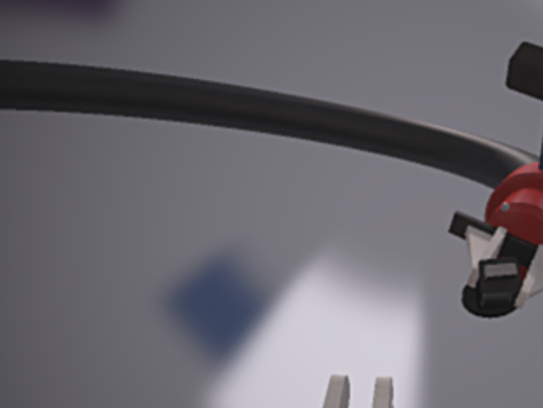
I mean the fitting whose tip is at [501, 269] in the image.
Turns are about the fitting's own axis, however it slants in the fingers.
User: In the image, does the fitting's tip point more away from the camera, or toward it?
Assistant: toward

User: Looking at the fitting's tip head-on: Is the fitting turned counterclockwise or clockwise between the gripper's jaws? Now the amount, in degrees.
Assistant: counterclockwise, 31 degrees

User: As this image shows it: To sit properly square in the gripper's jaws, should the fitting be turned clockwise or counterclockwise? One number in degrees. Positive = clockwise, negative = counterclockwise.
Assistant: 31

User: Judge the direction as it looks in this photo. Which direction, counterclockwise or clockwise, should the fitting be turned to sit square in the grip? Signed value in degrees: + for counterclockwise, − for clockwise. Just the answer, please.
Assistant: -31

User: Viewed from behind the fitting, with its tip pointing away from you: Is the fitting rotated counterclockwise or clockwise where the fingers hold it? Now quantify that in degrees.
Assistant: clockwise, 31 degrees
